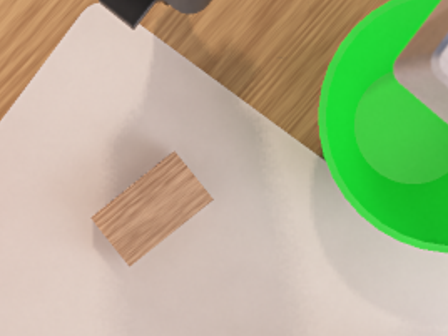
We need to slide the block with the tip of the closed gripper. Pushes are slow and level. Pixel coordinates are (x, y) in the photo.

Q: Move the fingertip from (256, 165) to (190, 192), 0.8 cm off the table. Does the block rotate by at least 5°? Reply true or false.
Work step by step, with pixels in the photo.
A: In the photo, it goes mostly left.
The center of mass is at (151, 207).
The push's line passes through the center of mass.
Pushing left, through the center of mass, slides it with almost no turn.
Answer: false
